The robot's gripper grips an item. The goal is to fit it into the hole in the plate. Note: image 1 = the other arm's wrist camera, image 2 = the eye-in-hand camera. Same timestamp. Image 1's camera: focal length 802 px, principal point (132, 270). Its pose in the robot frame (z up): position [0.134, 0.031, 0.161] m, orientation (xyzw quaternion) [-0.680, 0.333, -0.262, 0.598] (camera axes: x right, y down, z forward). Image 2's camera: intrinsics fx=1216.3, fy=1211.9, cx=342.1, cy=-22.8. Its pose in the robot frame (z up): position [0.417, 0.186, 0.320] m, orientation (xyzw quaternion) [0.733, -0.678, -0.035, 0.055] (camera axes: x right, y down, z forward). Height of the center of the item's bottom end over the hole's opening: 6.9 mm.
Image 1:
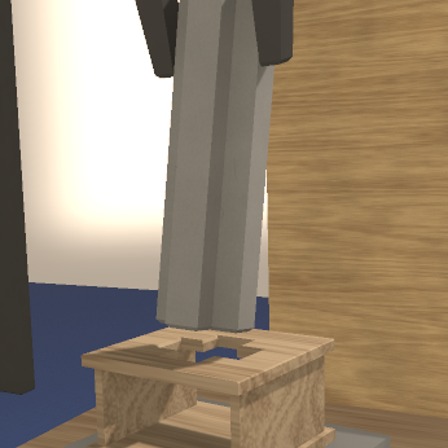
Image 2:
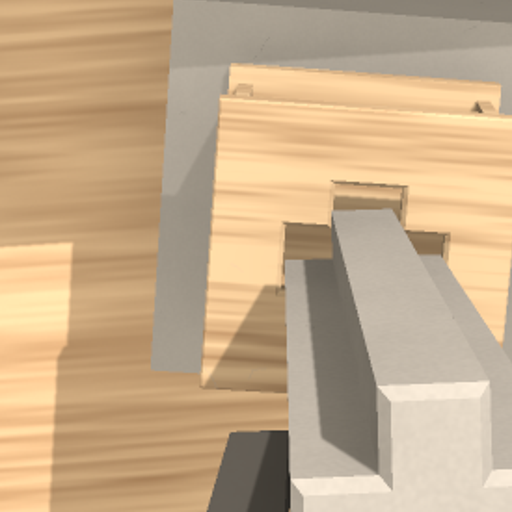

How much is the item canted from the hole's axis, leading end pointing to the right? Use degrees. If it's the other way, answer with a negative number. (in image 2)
-3
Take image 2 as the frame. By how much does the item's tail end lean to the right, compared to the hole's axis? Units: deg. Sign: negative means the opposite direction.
3
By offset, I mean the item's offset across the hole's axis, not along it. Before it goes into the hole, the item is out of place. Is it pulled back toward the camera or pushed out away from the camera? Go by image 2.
Pushed out
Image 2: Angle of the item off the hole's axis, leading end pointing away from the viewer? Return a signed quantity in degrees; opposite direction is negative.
9
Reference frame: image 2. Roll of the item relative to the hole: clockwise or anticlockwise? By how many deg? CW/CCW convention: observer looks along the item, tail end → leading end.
anticlockwise, 6°
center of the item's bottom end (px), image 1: (204, 327)
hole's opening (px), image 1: (208, 347)
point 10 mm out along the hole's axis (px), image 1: (207, 316)
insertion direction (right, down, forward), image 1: [0.04, 0.99, 0.15]
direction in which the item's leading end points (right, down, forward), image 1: [-0.07, 1.00, 0.04]
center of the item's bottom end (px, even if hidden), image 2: (363, 286)
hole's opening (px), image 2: (362, 264)
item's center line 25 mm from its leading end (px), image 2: (373, 321)
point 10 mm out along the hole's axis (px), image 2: (365, 284)
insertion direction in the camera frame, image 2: [-0.02, -0.13, 0.99]
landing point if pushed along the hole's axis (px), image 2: (361, 272)
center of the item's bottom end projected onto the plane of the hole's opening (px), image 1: (204, 348)
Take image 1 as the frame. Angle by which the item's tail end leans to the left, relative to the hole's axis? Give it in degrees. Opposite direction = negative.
-6
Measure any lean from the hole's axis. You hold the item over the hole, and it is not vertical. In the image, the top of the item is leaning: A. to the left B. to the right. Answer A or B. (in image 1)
B
